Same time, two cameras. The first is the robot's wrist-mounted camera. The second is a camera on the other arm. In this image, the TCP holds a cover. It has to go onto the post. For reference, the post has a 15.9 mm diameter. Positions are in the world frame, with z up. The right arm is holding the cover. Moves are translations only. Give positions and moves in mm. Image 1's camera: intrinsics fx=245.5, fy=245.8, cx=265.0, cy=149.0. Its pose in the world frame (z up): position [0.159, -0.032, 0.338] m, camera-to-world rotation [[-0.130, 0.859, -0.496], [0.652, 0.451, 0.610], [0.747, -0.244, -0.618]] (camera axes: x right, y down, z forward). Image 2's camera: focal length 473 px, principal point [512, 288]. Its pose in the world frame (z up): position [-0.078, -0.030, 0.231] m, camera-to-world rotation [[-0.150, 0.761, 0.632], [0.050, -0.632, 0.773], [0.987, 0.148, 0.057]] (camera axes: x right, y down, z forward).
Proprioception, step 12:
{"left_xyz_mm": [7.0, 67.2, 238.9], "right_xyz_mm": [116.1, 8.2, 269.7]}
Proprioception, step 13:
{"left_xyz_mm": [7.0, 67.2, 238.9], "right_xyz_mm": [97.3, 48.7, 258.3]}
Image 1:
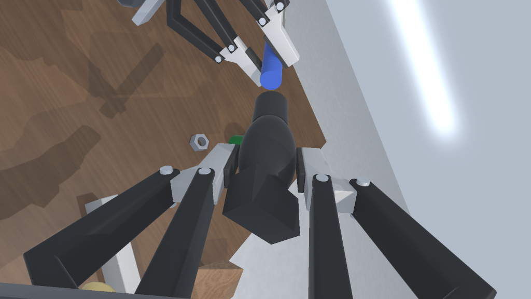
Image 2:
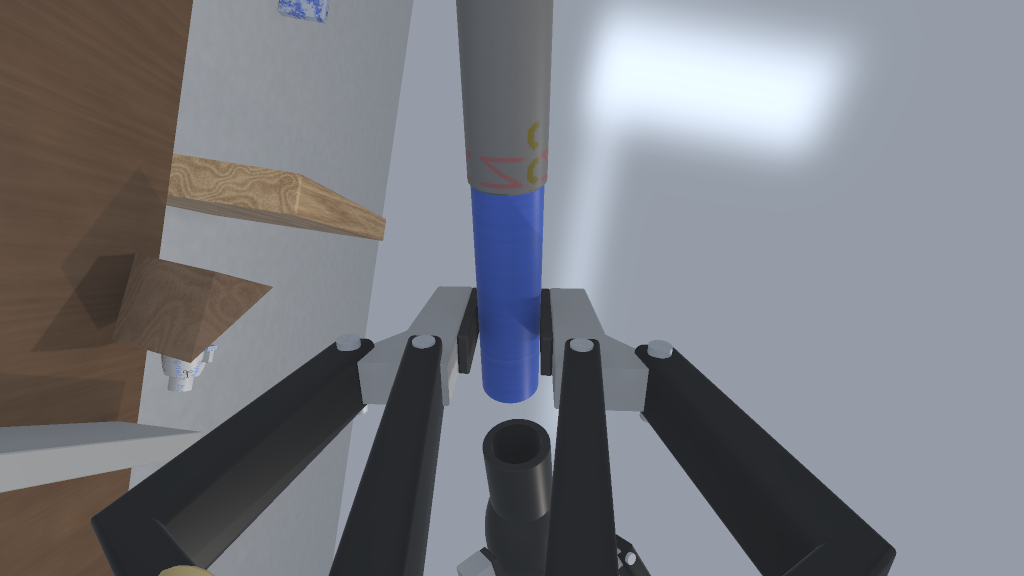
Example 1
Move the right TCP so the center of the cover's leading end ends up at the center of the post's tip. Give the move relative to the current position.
[-27.3, 1.6, -6.1]
